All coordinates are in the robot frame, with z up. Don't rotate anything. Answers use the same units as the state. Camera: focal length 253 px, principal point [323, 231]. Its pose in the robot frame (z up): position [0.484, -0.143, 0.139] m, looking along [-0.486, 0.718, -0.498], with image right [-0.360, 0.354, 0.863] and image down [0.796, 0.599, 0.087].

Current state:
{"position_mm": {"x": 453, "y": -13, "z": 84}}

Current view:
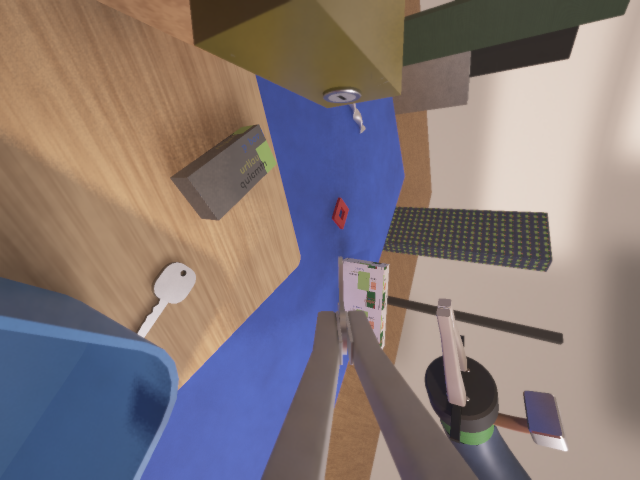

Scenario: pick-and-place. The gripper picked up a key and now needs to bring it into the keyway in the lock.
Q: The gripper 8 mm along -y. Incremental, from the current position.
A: {"x": 0, "y": -8, "z": 0}
